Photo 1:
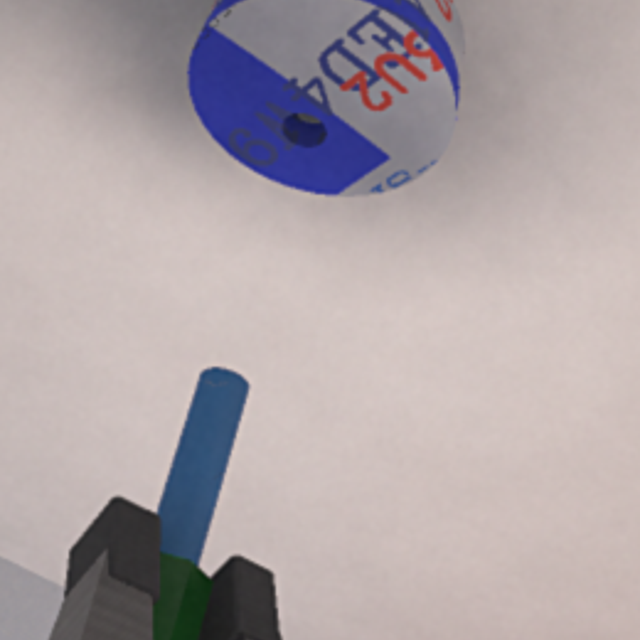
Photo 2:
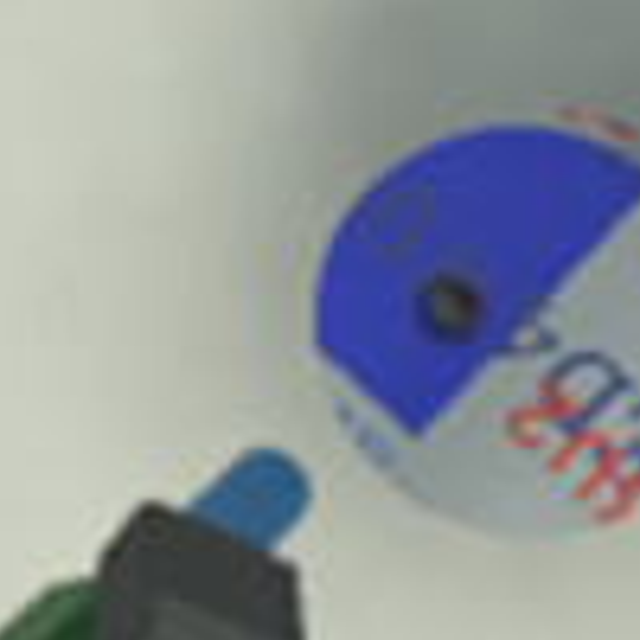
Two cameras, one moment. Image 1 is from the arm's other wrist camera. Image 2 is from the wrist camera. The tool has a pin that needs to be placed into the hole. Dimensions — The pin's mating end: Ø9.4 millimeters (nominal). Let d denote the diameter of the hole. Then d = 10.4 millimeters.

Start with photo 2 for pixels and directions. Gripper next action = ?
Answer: It's lined up and straight, so push it straight in.
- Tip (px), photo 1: [224, 382]
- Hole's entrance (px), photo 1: [304, 130]
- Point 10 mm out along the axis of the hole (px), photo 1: [295, 158]
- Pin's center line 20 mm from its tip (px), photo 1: [195, 477]
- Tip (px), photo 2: [269, 488]
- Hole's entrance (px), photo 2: [447, 311]
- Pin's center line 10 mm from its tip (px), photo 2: [233, 524]
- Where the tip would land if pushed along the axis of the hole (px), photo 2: [449, 309]
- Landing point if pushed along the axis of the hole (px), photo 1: [302, 129]

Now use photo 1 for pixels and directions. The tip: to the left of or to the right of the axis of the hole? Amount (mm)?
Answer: 0.4 mm left
